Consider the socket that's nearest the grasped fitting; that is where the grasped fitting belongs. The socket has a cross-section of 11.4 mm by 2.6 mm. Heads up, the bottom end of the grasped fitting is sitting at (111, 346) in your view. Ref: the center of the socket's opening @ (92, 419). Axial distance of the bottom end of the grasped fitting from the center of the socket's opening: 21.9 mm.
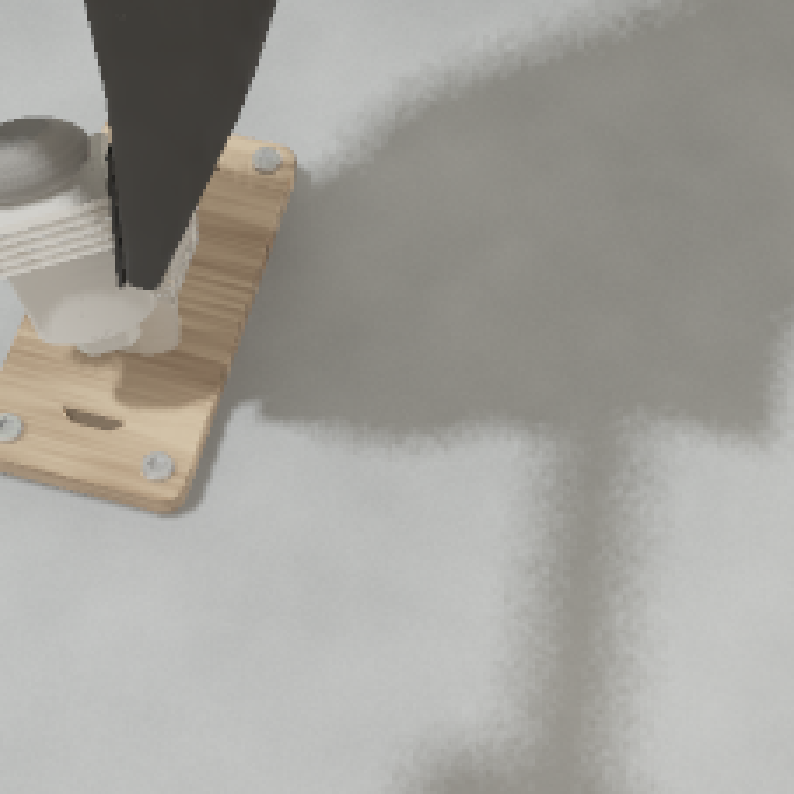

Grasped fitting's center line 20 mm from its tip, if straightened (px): (103, 274)

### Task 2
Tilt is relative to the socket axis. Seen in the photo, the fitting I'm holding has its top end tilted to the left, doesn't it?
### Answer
Yes

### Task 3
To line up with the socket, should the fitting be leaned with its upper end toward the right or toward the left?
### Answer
Its upper end should be leaned toward the right.
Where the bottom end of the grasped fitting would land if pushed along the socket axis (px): (118, 415)
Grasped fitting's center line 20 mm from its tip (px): (73, 269)

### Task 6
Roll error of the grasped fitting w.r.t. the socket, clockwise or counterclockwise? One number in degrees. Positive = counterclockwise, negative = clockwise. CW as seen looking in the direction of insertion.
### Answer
+25

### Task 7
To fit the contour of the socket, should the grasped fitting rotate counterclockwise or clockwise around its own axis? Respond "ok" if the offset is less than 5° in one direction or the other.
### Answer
Clockwise
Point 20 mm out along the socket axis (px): (84, 356)
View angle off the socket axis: 31°
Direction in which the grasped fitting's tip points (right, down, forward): [0.25, 0.54, 0.80]

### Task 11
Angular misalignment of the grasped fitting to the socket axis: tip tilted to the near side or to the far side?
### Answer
Near side
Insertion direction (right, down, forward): [0.02, 0.50, 0.87]
